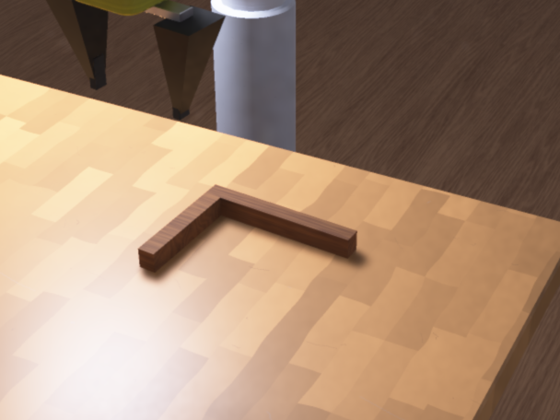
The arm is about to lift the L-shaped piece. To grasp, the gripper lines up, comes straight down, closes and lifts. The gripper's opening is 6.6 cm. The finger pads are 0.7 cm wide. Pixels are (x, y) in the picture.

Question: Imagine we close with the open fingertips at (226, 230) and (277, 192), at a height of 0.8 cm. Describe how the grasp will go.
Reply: It's held firmly, and lifts cleanly.
